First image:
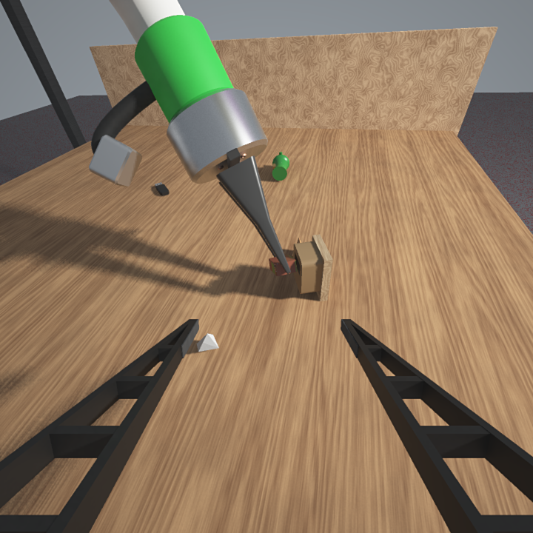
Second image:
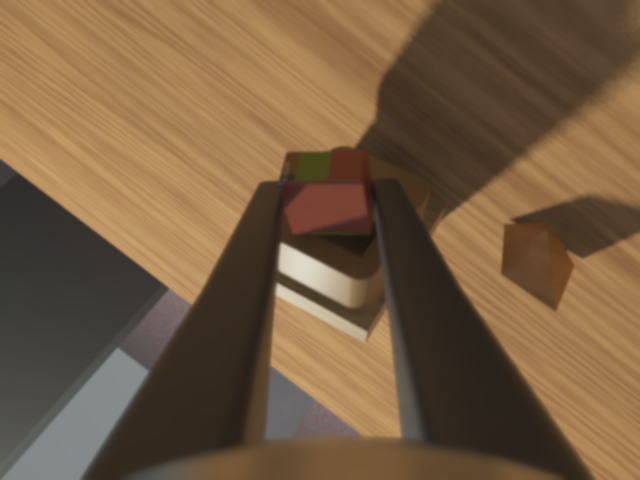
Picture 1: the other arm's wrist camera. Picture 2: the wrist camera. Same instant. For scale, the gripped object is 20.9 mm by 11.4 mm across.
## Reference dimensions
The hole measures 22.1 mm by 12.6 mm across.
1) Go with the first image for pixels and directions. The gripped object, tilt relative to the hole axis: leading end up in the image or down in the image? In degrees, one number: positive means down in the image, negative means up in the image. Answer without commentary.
-4.9

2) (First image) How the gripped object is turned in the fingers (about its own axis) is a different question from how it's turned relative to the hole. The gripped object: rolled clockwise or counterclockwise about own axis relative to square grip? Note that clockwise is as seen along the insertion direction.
clockwise

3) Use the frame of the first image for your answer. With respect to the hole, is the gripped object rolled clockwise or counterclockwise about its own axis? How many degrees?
counterclockwise, 23.0°

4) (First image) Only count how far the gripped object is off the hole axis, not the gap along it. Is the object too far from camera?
No

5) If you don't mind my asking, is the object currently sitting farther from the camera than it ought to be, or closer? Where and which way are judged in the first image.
closer

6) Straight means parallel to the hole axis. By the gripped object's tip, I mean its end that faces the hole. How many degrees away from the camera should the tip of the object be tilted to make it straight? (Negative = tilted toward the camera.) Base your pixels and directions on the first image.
-8.2°
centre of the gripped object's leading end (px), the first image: (292, 262)
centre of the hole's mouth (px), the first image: (297, 263)
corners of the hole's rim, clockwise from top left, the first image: (294, 250), (300, 266), (299, 276), (294, 260)
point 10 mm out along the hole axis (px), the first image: (286, 264)
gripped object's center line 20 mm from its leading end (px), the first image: (272, 267)
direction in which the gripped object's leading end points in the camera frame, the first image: [0.95, -0.22, 0.23]
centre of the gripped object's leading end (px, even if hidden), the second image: (334, 219)
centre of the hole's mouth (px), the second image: (337, 224)
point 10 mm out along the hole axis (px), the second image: (338, 201)
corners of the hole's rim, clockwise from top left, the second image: (316, 193), (383, 225), (361, 257), (292, 223)
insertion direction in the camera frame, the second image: [0.01, 0.58, 0.81]
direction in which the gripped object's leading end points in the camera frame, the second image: [0.16, 0.62, 0.77]
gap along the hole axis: 4.2 mm
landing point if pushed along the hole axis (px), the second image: (334, 228)
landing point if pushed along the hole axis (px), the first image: (297, 261)
